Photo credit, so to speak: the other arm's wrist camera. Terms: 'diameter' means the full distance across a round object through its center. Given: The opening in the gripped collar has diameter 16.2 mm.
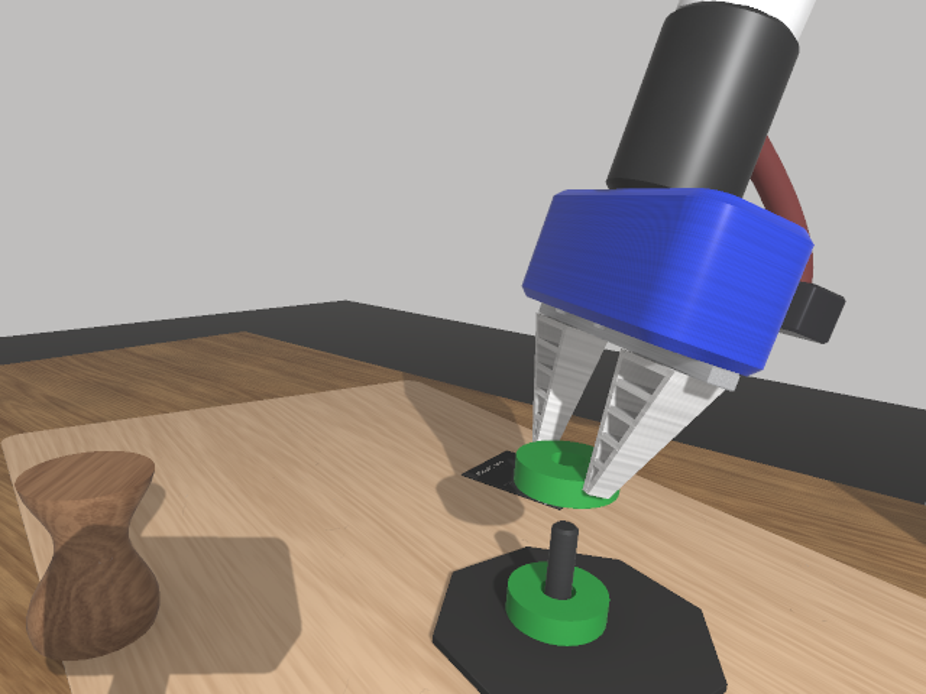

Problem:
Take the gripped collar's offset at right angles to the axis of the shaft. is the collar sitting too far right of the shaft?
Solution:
no
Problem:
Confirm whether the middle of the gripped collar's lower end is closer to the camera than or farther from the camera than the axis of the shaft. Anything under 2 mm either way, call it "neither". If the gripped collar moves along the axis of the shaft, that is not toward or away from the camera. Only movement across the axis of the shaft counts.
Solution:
neither
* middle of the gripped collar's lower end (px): [565, 484]
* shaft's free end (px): [565, 525]
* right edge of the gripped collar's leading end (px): [619, 492]
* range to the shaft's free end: 29.4 cm
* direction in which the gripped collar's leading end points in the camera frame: [-0.07, 0.97, 0.21]
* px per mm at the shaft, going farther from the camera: 1.1
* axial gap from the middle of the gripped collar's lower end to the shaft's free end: 19 mm
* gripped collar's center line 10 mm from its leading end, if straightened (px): [568, 463]
